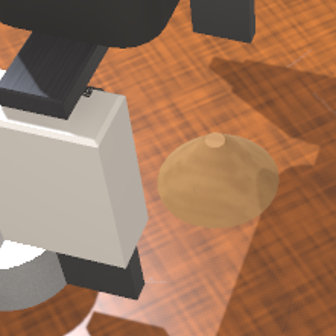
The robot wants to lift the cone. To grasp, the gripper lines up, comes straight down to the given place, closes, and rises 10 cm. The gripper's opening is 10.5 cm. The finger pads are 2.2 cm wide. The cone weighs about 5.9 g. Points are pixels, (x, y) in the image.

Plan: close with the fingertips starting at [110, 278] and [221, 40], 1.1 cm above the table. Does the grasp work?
No
